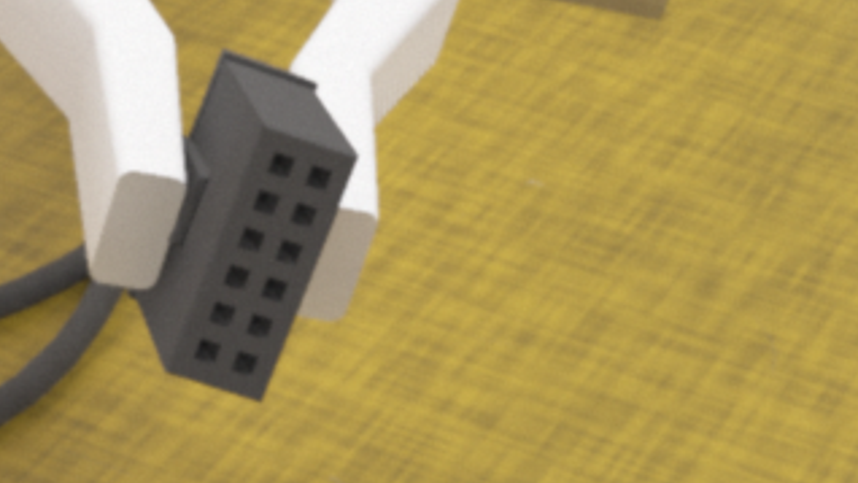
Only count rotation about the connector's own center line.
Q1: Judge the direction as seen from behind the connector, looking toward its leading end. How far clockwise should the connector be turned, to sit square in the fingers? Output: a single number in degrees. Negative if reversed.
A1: 8
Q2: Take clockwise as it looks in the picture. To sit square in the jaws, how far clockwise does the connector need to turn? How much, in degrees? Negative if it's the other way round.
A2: -8
